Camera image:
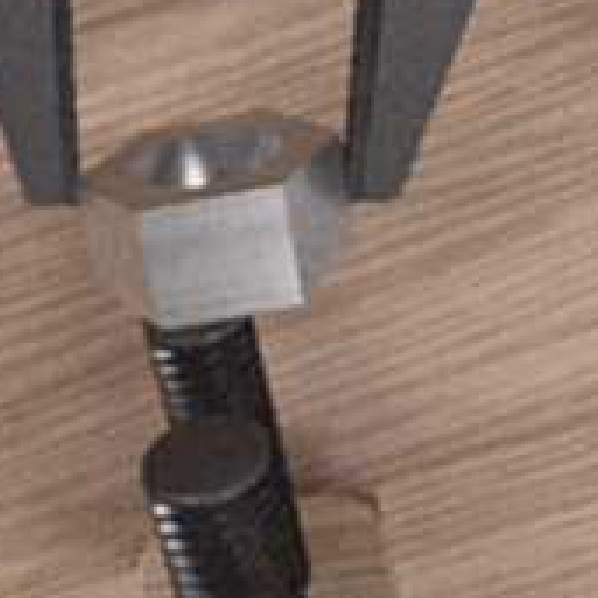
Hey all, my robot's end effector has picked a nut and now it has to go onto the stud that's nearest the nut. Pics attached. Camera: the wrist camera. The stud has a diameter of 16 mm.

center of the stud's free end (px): (202, 454)
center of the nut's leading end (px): (228, 267)
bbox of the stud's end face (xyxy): [142, 415, 264, 496]
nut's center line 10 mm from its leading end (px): (211, 186)
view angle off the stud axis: 53°
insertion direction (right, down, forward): [0.22, 0.85, 0.47]
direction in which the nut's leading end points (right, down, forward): [0.20, 0.89, 0.40]
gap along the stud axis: 19.0 mm
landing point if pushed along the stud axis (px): (259, 401)
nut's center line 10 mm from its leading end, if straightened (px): (209, 189)
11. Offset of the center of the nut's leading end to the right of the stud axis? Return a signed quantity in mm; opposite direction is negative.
8.0
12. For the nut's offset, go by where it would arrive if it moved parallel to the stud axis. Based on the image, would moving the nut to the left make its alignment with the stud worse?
No
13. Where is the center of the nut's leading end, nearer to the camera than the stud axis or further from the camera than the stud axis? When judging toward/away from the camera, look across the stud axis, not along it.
further
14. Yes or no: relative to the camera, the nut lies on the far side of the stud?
Yes
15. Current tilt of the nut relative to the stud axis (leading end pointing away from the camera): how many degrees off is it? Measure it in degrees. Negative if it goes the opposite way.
-4
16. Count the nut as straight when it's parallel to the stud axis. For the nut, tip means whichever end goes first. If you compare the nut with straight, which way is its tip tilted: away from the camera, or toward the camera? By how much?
Toward the camera, 4 degrees
